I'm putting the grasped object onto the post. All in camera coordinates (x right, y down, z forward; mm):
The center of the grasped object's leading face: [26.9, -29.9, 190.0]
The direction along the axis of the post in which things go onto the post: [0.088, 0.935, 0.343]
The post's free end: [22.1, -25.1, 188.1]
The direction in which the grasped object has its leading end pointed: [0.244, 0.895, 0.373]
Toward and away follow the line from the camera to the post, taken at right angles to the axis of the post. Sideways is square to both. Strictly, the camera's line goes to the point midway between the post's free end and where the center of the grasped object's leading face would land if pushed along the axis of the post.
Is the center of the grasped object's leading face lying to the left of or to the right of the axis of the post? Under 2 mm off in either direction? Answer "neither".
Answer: Right
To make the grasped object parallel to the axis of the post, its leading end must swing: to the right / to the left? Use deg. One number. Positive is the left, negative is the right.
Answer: 9
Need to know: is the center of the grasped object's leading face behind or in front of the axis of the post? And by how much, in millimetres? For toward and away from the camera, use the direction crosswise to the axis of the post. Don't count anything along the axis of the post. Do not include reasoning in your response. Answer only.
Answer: Behind, 4.0 mm
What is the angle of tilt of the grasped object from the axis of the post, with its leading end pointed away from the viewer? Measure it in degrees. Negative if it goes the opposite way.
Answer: 3
